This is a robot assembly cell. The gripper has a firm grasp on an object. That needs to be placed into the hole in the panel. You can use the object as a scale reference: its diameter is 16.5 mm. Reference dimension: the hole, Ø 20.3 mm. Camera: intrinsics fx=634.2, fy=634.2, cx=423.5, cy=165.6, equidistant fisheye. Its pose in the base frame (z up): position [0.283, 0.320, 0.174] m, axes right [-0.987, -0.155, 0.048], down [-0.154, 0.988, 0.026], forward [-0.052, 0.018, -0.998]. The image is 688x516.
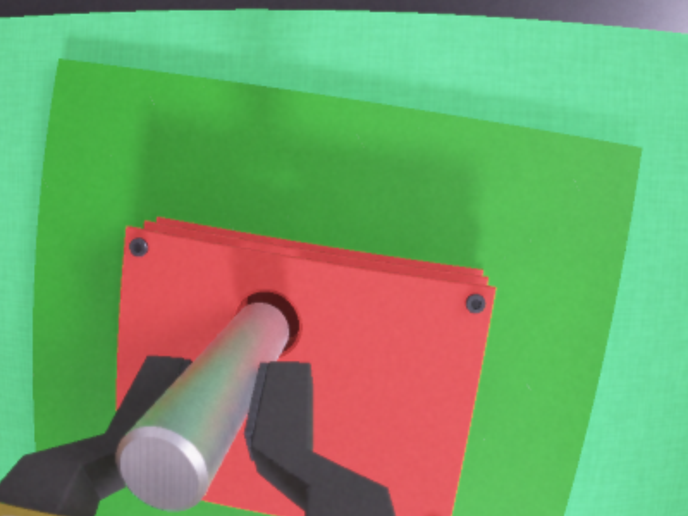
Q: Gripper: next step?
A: It's lined up and straight, so push it straight in.
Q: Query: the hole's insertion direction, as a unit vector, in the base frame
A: [0.00, 0.00, -1.00]
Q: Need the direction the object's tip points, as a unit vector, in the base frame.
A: [0.00, 0.00, -1.00]
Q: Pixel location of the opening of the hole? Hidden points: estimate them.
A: (266, 324)
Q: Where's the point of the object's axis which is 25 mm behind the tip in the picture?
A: (242, 355)
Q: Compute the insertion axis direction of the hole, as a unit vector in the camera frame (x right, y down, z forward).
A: [-0.05, -0.03, 1.00]
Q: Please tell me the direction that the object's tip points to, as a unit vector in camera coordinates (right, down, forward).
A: [-0.05, -0.03, 1.00]
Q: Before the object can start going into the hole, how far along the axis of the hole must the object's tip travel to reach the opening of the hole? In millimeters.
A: 5.7 mm
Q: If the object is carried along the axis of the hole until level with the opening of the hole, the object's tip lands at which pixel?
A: (265, 323)
